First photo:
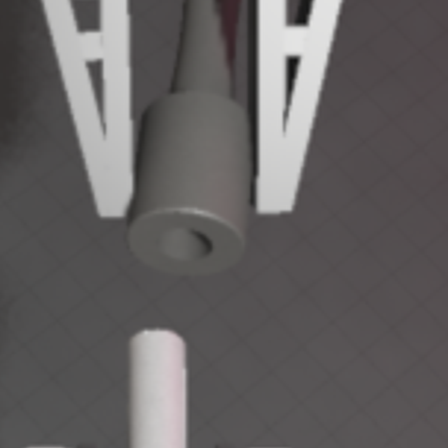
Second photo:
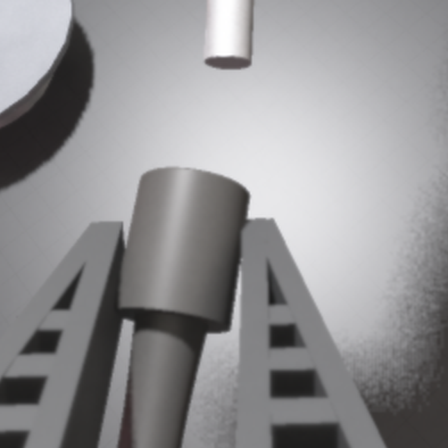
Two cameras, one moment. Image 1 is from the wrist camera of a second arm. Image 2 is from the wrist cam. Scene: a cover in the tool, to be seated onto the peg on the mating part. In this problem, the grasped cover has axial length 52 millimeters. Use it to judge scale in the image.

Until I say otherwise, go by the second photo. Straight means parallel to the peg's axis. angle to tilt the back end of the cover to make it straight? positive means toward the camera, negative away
-8°
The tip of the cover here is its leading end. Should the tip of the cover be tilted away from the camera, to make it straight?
No
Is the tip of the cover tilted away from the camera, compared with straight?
Yes
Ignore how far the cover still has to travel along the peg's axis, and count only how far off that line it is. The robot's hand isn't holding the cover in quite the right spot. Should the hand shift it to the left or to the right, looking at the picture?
It should shift it to the right.
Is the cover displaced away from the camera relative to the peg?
Yes
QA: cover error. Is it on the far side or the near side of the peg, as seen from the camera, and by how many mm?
Far side, 1.5 mm
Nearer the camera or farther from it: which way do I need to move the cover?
Nearer the camera.
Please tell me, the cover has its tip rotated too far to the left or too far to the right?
Too far to the right.
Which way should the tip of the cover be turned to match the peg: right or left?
Left
